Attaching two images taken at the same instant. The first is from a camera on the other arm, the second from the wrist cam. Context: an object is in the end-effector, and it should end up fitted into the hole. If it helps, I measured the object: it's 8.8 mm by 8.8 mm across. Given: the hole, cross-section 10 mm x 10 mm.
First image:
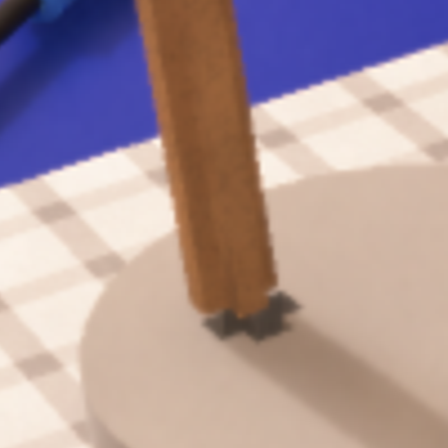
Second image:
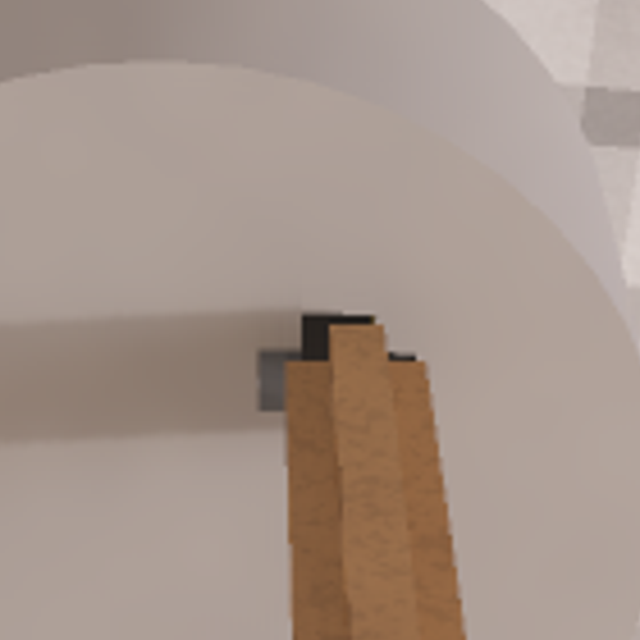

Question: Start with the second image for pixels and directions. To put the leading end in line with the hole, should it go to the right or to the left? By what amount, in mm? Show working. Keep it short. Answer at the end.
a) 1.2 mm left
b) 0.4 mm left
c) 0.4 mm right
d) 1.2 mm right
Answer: Leading end at (355, 385), hole at (336, 382)
Gap along the axis ≈ 2.3 mm
Pushed straight in, it lands at (354, 366)
Its miss has a component of 18.3 px to the right
Scale that way ≈ 15.74 px/mm
Offset = 18.3 / 15.74 = 1.2 mm
Answer: a
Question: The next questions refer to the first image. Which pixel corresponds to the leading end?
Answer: (234, 295)
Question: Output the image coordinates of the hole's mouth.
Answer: (252, 315)
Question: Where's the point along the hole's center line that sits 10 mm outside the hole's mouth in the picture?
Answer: (241, 232)
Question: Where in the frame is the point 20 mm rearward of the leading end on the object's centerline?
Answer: (205, 125)
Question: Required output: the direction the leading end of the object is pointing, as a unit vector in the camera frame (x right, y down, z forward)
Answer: [0.11, 0.83, 0.55]
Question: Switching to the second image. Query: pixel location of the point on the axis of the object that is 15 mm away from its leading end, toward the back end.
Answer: (366, 516)
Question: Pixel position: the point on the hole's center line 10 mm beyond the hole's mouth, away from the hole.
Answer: (336, 467)
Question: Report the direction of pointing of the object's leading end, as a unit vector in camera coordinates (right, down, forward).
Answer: [-0.02, -0.65, 0.76]
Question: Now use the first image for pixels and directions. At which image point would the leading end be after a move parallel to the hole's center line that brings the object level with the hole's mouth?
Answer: (237, 314)
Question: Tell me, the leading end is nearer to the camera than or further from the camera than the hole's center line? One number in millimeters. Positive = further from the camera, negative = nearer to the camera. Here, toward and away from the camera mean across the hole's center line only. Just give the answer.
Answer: 0.5
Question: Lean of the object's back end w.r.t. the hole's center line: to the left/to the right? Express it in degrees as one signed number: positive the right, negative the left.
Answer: -2
